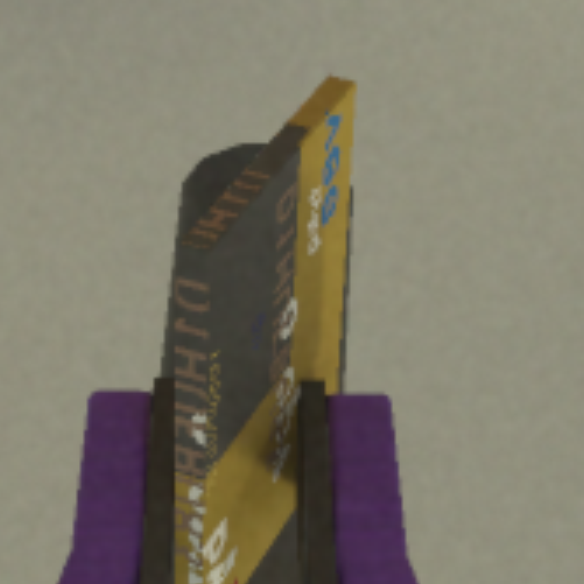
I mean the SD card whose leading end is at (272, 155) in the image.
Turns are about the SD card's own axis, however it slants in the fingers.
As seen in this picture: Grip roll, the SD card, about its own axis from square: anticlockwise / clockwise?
clockwise
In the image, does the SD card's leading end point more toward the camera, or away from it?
toward
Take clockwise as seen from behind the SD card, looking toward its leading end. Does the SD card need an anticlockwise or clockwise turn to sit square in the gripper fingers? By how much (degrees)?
24° clockwise
